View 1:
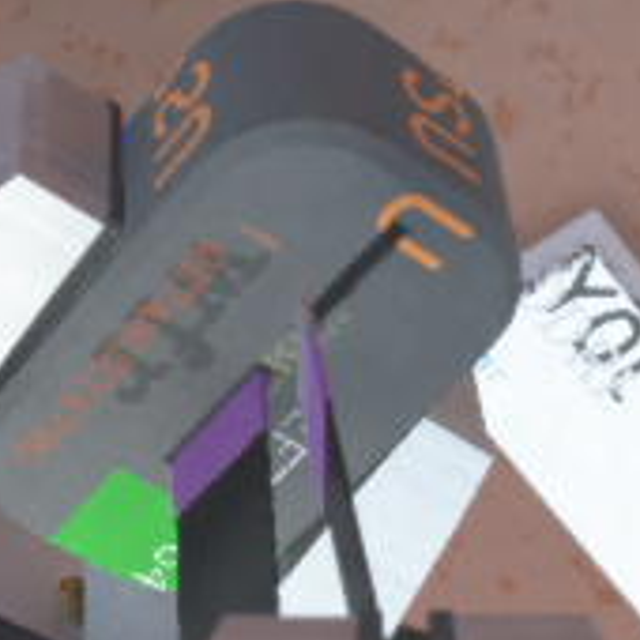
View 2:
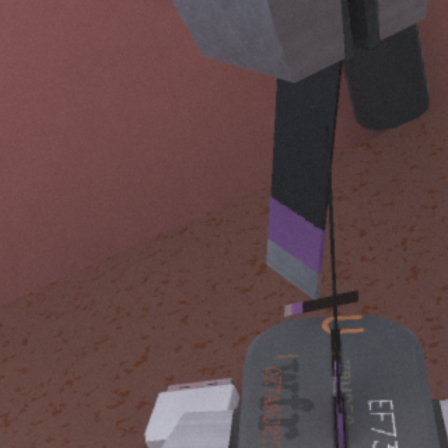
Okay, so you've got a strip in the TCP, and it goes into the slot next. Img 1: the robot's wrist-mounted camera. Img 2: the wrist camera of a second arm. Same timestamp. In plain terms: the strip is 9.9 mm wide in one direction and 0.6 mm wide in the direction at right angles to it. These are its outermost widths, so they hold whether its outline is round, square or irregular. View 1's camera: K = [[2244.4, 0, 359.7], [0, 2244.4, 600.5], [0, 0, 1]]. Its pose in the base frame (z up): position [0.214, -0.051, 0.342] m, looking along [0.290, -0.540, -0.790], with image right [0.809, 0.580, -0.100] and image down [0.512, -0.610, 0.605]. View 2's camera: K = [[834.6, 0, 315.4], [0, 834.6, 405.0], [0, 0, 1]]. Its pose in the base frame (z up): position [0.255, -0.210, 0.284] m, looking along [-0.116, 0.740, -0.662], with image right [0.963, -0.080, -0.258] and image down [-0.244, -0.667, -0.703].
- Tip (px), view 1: [301, 344]
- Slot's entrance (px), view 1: [350, 280]
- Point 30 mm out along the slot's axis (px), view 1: [387, 596]
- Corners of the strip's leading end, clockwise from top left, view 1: [294, 284], [304, 282], [308, 401], [298, 403]
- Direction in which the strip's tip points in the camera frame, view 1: [-0.17, -0.75, 0.64]
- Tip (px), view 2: [292, 281]
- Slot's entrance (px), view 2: [336, 350]
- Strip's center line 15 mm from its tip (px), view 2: [300, 175]
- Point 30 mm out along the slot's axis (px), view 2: [327, 146]
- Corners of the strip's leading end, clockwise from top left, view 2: [266, 264], [270, 262], [318, 298], [315, 300]
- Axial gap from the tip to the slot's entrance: 11 mm
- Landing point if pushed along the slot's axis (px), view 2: [297, 349]
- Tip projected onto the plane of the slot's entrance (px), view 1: [292, 235]
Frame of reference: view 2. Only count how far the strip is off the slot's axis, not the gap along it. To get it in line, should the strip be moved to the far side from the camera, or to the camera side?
To the camera side, 1 mm.
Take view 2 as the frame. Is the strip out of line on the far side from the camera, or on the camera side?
On the far side from the camera, 1 mm.
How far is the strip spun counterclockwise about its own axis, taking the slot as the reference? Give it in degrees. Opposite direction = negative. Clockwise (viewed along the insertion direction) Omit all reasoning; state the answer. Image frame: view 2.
+40
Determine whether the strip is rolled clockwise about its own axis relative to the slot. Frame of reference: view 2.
No
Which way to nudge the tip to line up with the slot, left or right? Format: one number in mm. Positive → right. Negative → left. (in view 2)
+5
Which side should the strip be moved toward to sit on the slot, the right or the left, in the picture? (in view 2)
right
